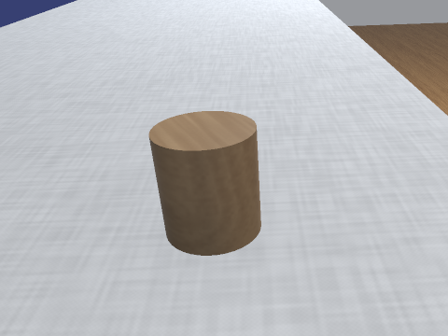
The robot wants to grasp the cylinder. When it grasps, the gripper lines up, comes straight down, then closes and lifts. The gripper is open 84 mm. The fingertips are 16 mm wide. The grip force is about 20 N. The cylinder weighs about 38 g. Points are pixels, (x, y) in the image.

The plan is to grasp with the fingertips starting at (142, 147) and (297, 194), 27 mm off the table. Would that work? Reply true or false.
true
